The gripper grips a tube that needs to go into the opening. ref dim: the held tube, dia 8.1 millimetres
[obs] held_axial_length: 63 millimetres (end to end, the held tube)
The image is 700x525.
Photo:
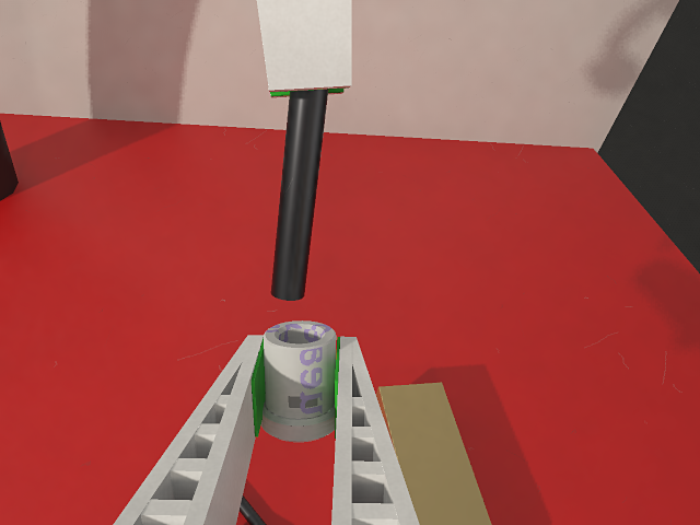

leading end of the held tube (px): (287, 293)
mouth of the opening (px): (299, 333)
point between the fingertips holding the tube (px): (308, 92)
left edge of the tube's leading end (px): (270, 292)
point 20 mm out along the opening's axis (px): (299, 253)
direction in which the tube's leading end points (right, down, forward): [-0.13, 0.93, 0.33]
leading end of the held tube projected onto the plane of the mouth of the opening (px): (288, 331)

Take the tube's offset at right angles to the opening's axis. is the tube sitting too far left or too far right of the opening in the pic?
too far left

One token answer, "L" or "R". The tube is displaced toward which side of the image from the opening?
L

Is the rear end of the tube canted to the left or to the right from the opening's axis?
right

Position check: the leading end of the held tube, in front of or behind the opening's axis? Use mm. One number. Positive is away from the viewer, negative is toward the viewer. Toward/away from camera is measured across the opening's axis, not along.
2

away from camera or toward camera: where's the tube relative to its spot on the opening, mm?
away from camera, 2 mm

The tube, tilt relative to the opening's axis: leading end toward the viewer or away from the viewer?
away

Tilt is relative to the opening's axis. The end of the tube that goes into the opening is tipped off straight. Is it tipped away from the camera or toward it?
away
